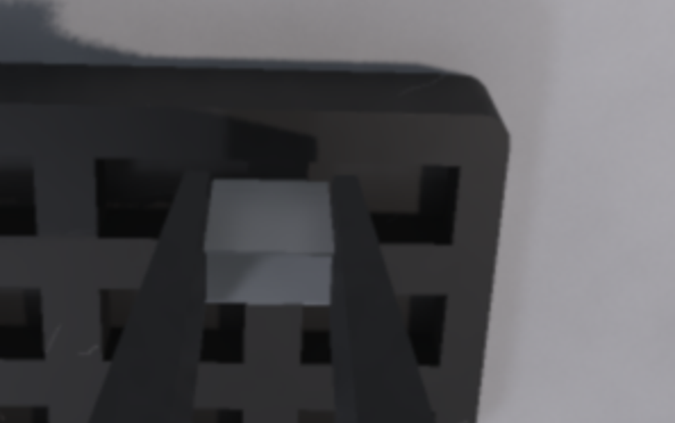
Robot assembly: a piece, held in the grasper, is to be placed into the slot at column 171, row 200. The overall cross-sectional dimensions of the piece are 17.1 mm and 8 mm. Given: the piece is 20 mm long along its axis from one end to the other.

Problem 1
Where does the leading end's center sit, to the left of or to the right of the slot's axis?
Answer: right
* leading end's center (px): [270, 202]
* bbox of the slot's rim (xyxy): [94, 157, 248, 241]
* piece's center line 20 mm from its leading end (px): [268, 278]
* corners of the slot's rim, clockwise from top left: [94, 157], [248, 161], [246, 241], [97, 238]
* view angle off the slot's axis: 30 deg
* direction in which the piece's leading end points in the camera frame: [-0.02, -0.34, 0.94]
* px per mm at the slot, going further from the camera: 5.8
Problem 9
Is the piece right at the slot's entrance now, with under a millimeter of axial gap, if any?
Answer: yes
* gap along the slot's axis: 0.2 mm
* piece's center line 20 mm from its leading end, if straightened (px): [269, 278]
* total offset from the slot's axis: 14.8 mm
